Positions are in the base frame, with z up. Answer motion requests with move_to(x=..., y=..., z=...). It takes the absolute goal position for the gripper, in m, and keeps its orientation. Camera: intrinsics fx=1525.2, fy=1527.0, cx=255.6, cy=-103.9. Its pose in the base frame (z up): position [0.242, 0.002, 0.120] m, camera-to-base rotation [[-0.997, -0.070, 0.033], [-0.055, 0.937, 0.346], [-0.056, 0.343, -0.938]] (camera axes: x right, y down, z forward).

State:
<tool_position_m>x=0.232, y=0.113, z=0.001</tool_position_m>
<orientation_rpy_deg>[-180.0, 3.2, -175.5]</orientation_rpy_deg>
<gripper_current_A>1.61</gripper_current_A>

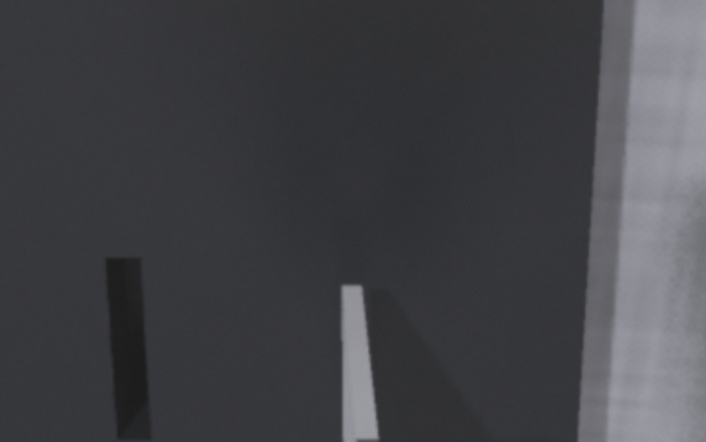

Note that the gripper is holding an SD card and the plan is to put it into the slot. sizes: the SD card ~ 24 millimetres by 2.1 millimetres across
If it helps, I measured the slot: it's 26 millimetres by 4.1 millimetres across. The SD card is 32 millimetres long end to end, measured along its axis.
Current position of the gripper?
x=0.232, y=0.113, z=0.001

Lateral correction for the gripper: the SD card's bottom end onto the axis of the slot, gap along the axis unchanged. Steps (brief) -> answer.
Now at x=0.232, y=0.113, z=0.001
Move by x=0.026, y=0.005, z=0.000
x: 0.232 + 0.026 = 0.258
y: 0.113 + 0.005 = 0.118
z: 0.001 + 0.000 = 0.001
Answer: move_to(x=0.258, y=0.118, z=0.001)

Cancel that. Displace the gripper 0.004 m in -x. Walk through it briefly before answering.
Now at x=0.232, y=0.113, z=0.001
Move by x=-0.004, y=0.000, z=0.000
x: 0.232 - 0.004 = 0.228
y: 0.113 + 0.000 = 0.113
z: 0.001 + 0.000 = 0.001
Answer: move_to(x=0.228, y=0.113, z=0.001)
